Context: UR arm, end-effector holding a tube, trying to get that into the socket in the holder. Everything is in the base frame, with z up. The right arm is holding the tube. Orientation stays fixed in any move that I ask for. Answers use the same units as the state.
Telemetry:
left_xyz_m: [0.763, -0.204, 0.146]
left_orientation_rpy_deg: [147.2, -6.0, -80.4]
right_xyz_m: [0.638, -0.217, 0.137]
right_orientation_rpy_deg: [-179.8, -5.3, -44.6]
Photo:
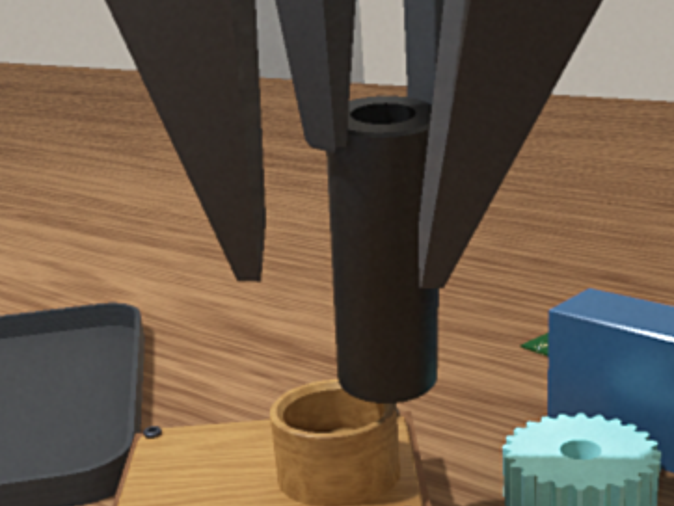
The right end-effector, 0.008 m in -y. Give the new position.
[0.638, -0.225, 0.137]
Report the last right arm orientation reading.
[-179.8, -5.3, -44.6]
